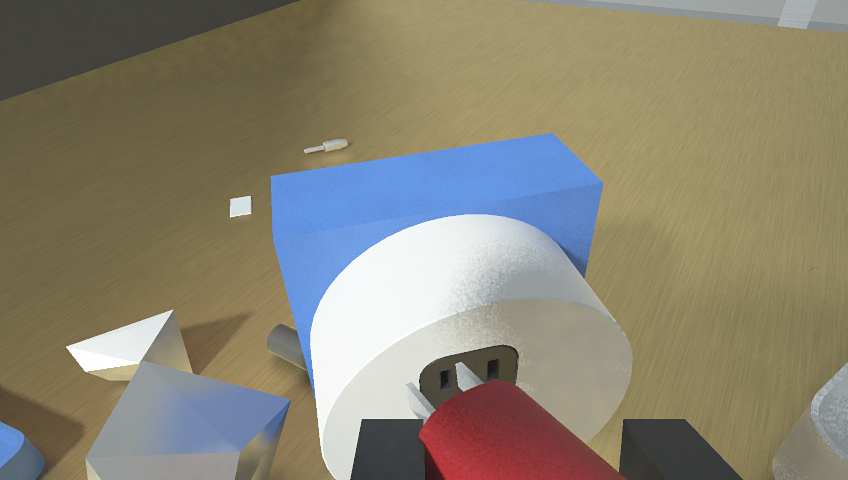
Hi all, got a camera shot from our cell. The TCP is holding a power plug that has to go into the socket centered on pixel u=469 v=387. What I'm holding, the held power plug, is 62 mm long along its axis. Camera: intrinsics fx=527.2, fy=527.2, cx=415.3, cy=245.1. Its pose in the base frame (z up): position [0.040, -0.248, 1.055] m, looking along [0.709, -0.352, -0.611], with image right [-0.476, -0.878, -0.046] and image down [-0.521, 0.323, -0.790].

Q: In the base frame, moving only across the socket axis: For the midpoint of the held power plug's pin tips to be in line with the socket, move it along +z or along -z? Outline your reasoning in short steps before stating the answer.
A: Move right ≈ 8.6 mm, along [-0.25, -0.94, 0.21]
Move to the far side ≈ 14.3 mm, along [-0.05, -0.20, -0.98]
z: 8.6 × 0.21 + 14.3 × -0.98 = -12.2 mm
Final answer: -z
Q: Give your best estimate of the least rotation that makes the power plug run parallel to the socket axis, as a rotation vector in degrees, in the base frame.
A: [-4, -16, -14]
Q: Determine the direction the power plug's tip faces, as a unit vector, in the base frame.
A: [0.96, -0.01, -0.28]
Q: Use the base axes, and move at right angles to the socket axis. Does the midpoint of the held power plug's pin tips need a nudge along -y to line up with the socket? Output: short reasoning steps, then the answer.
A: Move right ≈ 8.6 mm, along [-0.25, -0.94, 0.21]
Move to the far side ≈ 14.3 mm, along [-0.05, -0.20, -0.98]
y: 8.6 × -0.94 + 14.3 × -0.2 = -10.9 mm
Final answer: yes
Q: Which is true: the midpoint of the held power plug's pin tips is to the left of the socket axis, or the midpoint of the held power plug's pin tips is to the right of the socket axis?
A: left
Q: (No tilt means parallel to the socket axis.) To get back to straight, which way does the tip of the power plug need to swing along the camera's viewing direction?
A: Toward the camera
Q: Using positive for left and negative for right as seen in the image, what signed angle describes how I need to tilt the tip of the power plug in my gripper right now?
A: -17°
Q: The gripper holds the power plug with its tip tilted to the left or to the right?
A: The tip is tilted to the left.
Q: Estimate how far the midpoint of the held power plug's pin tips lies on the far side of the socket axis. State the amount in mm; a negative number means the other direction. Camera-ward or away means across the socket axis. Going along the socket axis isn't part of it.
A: -14.3
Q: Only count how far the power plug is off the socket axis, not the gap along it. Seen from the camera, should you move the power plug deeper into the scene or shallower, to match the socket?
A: Deeper
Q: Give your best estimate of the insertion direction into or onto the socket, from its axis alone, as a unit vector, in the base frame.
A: [0.97, -0.26, 0.00]
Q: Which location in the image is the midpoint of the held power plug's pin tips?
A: (437, 401)
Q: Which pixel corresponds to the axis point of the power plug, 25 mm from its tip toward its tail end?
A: (498, 471)
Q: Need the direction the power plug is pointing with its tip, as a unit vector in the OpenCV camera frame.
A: [-0.43, -0.28, 0.86]
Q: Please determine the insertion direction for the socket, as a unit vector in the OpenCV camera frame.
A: [-0.23, -0.59, 0.78]
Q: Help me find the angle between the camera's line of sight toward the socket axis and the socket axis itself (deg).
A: 55 deg
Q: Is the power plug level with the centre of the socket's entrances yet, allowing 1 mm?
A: no
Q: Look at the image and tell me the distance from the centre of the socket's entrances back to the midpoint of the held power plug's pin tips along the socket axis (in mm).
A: 10.6 mm
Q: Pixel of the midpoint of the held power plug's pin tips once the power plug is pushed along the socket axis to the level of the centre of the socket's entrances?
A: (426, 366)
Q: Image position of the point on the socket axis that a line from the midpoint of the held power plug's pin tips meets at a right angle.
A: (482, 421)
